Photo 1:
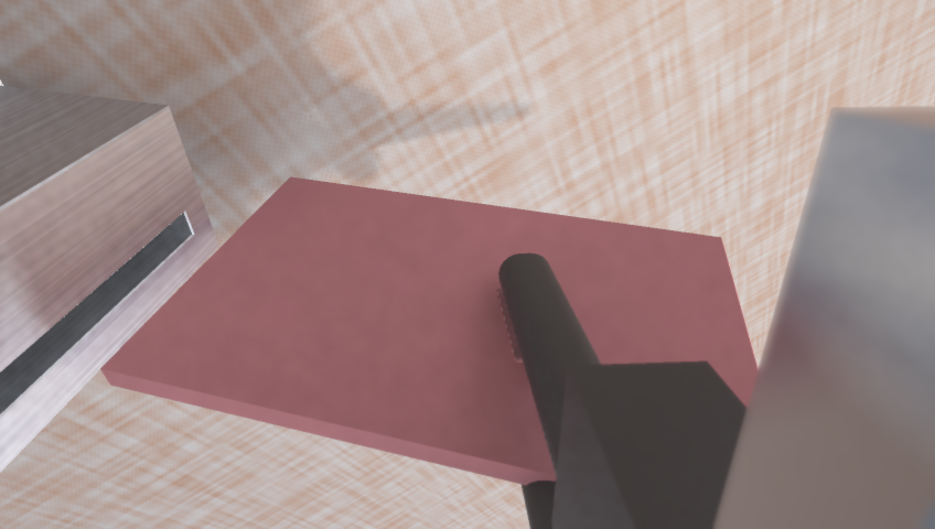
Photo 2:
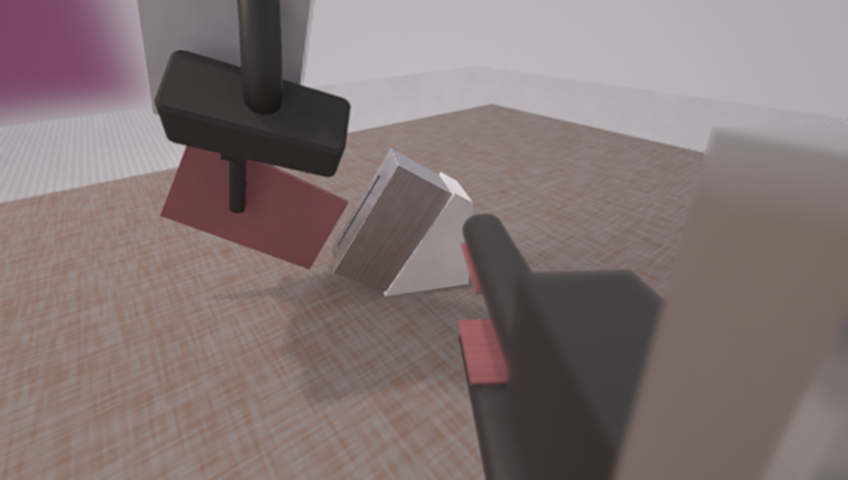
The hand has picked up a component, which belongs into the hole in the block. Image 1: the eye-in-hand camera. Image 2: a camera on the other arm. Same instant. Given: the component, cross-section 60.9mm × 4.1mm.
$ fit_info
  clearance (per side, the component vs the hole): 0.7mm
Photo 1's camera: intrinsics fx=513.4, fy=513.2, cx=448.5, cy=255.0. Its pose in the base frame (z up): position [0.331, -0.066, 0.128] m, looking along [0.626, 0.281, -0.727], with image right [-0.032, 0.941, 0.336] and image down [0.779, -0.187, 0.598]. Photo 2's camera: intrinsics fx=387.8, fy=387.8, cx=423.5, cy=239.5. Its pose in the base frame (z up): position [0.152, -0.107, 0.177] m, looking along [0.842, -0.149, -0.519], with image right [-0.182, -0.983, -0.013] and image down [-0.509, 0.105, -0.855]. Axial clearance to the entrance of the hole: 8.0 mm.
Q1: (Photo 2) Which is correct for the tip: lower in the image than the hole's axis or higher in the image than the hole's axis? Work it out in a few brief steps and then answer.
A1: Tip at (328, 236), hole at (356, 213)
Gap along the axis ≈ 8.0 mm
Pushed straight in, it lands at (338, 240)
Its miss has a component of 32.4 px toward the bottom of the picture
Scale that way ≈ 1.42 px/mm
Offset = 32.4 / 1.42 = 22.8 mm
=> Lower
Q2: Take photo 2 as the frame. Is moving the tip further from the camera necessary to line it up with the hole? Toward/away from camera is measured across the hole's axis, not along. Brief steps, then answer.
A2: Photo 2: tip at (328, 236), hole at (356, 213)
Photo 1: tip at (218, 258), hole at (66, 334)
Let g be the gap along the axis, d the offset away from photo 2's camera, and s the offset downward in photo 2
s ≈ 22.8 mm
In photo 2 it looks 11.5 mm out along the axis: 0.96 g + 0.26 d - 0.01 s = 11.5
In photo 1 it looks 18.5 mm out along the axis: 0.71 g + 0.7 d + 0.09 s = 18.5
Solving: g = 8.1 mm, d = 15.3 mm
=> No
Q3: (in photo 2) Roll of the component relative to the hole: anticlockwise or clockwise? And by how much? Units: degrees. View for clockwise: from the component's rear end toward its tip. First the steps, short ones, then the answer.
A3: Across its tip, its midline runs from (309, 268) to (348, 202)
Matched to the hole, that would run from (309, 268) to (348, 201)
So it's rolled about 1° clockwise
=> Clockwise, 1 deg
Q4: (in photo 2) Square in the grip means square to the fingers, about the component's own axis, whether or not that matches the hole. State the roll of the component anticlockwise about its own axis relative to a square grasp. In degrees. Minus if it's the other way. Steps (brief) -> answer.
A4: Across its tip, its midline runs from (309, 268) to (348, 202)
Square in the fingers, that would run from (310, 261) to (348, 207)
So it's rolled about 14° anticlockwise
=> 14
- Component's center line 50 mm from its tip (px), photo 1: (460, 301)
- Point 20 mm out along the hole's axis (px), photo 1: (176, 359)
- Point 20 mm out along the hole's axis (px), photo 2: (330, 201)
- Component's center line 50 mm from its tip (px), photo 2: (257, 207)
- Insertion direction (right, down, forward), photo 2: [0.82, 0.37, 0.43]
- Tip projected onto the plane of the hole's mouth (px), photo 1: (183, 252)
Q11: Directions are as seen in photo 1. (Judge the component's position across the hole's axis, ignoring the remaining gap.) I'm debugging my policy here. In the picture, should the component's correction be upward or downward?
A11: Downward
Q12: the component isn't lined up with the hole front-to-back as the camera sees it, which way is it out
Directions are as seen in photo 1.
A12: back, away from the camera
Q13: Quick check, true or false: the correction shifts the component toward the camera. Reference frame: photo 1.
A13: True
